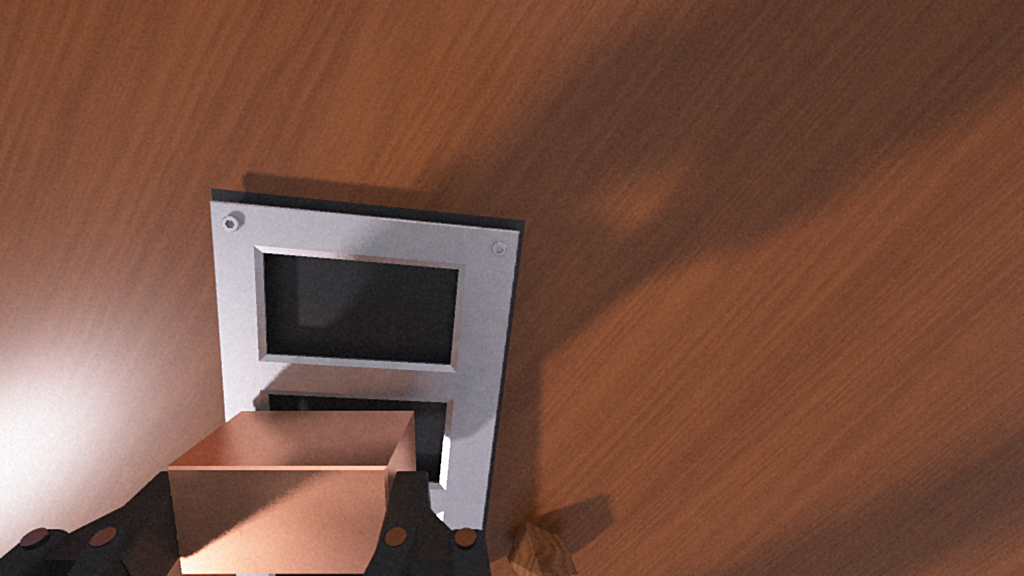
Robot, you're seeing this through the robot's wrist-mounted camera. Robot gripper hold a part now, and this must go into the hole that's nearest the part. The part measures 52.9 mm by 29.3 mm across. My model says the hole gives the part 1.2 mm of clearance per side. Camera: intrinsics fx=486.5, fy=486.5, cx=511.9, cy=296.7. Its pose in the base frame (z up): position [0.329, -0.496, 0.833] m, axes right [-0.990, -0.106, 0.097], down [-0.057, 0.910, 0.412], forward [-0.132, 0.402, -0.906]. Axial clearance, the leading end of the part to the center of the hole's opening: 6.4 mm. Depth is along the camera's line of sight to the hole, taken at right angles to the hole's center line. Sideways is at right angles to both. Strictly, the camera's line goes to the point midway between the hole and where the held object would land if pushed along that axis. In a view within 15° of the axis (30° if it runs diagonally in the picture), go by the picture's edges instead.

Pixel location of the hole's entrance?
[358, 442]
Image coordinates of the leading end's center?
[331, 454]
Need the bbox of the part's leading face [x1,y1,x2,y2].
[244, 412, 415, 495]
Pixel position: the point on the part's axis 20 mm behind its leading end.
[304, 490]
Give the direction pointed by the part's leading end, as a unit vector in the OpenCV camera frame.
[0.00, -0.18, 0.98]
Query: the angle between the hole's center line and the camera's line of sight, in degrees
36
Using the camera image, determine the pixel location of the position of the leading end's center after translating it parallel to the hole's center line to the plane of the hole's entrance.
[336, 442]
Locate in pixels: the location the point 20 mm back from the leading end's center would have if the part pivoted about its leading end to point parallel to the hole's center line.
[313, 500]
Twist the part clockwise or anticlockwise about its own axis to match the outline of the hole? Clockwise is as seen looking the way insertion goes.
Clockwise
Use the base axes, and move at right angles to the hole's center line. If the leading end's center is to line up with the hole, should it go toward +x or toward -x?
-x
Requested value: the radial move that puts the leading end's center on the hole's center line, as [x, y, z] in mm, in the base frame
[-7.0, 0.0, 0.0]
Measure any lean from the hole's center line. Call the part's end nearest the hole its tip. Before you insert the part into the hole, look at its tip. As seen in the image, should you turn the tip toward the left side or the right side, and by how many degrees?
The left side, 9 degrees
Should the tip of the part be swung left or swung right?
It should be swung left.
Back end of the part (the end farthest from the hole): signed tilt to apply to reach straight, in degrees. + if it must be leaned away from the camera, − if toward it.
6°
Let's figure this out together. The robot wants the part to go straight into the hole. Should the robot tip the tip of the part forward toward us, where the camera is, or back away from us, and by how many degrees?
Forward toward us, 6 degrees.
